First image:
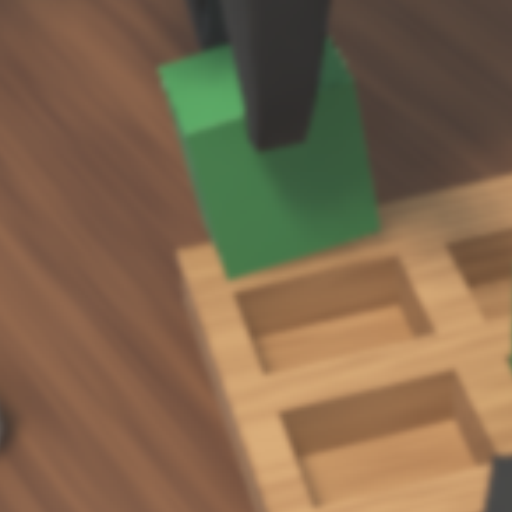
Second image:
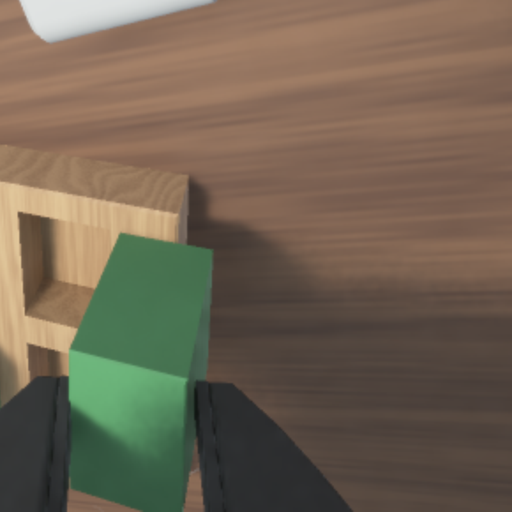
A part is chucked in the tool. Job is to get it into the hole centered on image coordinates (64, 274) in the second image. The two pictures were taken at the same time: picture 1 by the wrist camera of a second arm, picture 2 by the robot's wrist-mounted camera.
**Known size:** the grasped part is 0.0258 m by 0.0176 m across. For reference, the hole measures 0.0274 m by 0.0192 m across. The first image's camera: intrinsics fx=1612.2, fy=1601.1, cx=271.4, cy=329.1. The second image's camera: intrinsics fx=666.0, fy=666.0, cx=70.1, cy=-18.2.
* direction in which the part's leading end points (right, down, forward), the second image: [0.31, -0.22, 0.92]
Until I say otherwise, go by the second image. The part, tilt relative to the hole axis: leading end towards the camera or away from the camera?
away
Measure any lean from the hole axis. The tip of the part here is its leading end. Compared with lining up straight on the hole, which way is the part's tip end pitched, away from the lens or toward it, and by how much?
Away from the lens, 6.5°
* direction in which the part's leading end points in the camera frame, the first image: [0.18, 0.67, 0.72]
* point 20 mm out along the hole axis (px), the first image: [327, 215]
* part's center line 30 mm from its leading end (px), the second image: [127, 430]
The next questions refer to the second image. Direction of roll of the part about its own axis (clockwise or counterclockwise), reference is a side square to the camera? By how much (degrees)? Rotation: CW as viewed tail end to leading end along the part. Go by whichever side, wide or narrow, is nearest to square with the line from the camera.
counterclockwise, 11.6°
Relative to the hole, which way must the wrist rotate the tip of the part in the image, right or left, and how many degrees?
Left, 1.9 degrees
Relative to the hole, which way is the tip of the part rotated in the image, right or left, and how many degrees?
Right, 1.9 degrees
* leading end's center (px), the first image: [289, 223]
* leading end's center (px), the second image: [164, 299]
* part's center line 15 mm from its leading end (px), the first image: [273, 154]
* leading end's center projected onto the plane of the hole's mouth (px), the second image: [165, 292]
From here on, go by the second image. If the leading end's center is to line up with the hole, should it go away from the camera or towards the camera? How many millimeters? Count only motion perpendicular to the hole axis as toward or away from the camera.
away, 6.4 mm
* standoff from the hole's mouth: 1.6 mm
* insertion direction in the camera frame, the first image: [0.07, 0.71, 0.70]
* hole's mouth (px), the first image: [332, 312]
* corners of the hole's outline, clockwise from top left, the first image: [232, 292], [397, 254], [437, 333], [263, 375]
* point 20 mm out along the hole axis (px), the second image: [29, 356]
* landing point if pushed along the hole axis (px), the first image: [290, 231]
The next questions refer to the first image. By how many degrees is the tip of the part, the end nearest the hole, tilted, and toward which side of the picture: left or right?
6.5° to the right
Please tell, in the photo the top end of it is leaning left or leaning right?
left
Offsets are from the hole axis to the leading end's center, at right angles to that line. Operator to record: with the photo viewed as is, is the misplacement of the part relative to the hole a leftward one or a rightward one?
Leftward
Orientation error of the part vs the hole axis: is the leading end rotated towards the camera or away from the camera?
away
